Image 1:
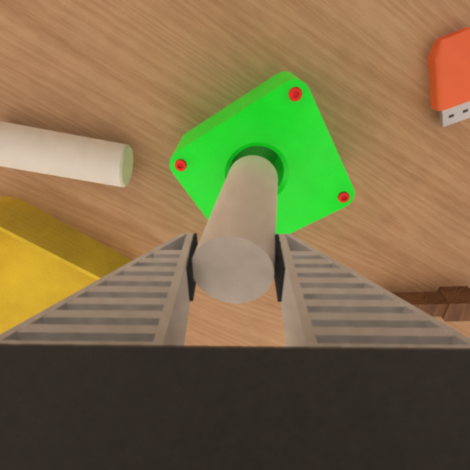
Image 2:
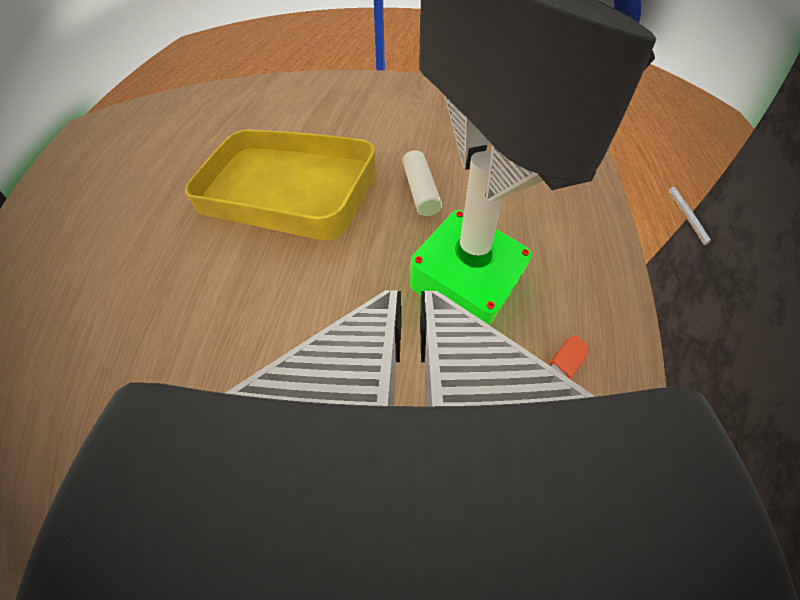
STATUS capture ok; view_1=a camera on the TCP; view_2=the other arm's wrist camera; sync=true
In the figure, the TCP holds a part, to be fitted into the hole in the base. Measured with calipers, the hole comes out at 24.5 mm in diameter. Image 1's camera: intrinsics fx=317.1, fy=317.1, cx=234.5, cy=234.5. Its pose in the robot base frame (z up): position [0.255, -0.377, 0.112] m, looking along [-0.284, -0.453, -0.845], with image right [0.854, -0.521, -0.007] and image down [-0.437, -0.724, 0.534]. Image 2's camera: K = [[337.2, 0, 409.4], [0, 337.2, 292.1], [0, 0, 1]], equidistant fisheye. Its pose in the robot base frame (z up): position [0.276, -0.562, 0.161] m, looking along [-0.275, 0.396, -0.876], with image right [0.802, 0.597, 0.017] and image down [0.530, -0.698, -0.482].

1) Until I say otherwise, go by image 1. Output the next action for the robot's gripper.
Swing the part's tail end 7° to the right and 2° away from the viewer, pivoting on its tip. Move the part 1.9 mm to the right. Then push it straight in.
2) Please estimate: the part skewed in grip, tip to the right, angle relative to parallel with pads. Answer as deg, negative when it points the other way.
+7
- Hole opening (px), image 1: (256,174)
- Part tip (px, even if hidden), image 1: (252,179)
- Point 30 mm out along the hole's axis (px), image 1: (260,205)
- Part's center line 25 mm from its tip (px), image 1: (247,203)
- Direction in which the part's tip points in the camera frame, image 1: [0.13, -0.51, 0.85]
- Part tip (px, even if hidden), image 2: (475,244)
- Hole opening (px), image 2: (475,251)
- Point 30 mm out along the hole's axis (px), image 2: (484,222)
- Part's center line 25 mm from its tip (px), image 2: (481,216)
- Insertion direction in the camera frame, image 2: [-0.02, 0.48, 0.88]
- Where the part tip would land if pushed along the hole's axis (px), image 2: (474,248)
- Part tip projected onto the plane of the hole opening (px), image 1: (252,174)
